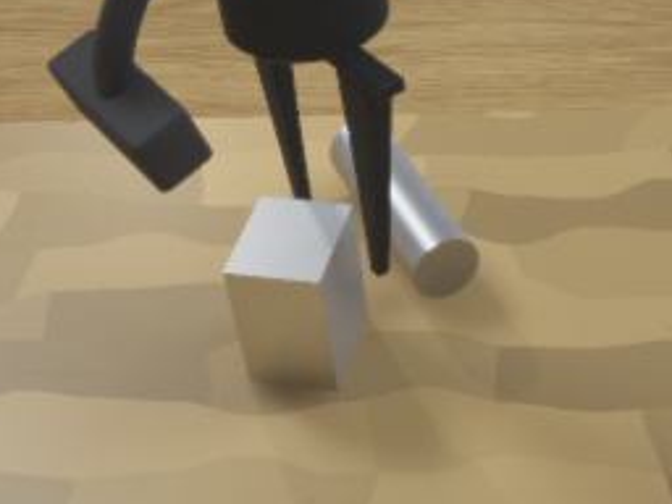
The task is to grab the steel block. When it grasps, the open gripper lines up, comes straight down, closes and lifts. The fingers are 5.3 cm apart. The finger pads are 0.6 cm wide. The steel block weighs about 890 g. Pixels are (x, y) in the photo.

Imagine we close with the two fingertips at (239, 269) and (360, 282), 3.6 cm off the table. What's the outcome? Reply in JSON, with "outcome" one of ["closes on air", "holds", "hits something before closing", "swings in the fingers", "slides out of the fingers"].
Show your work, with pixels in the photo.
Way in: clear.
The fingers overlap it by 2.5 cm from their tips.
Width at the pads: 3.9 cm
Once gripped, the pads press on it head-on.
Weight: about 890 g
Center of mass: (299, 294), 0.5 cm horizontally from the middle of where it's gripped
The pads can hold that.
Answer: {"outcome": "holds"}
